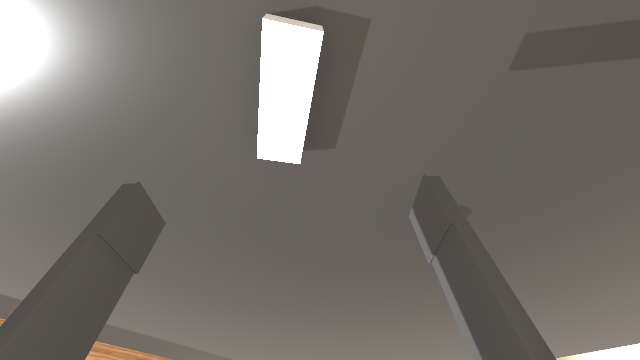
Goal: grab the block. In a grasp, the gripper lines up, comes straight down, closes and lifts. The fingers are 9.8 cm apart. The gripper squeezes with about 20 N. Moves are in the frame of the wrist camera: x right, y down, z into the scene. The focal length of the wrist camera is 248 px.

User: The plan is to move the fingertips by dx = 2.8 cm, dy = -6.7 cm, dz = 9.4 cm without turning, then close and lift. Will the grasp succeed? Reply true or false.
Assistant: false
